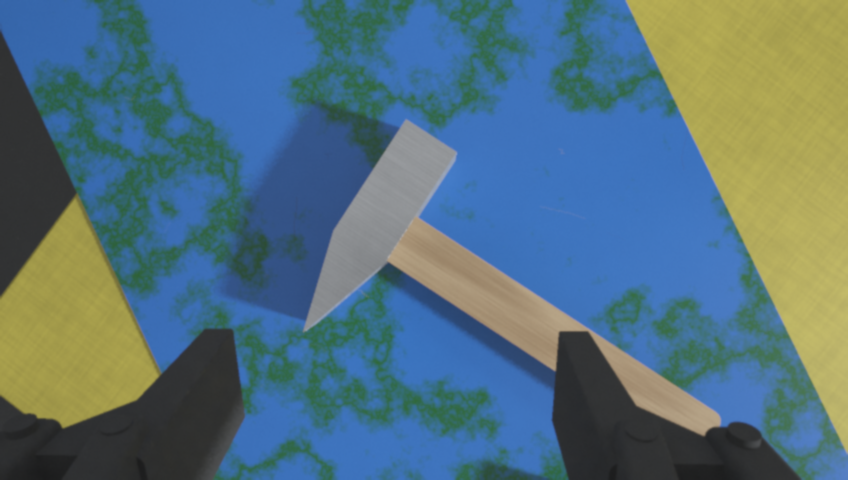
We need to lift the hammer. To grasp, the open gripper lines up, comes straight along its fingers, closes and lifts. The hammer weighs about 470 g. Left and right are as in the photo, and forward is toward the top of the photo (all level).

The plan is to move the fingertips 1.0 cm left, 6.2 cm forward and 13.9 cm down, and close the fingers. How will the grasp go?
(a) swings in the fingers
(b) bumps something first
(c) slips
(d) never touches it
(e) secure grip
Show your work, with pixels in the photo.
Open fingertips: (323, 172) and (472, 171)
Their height above the table: 0.9 cm
Way in: clear.
The fingers overlap it by 2.2 cm from their tips.
Width at the pads: 4.5 cm
Once gripped, the pads press on it head-on.
Weight: about 470 g
Center of mass: (398, 227)
The pads can hold that.
Answer: e
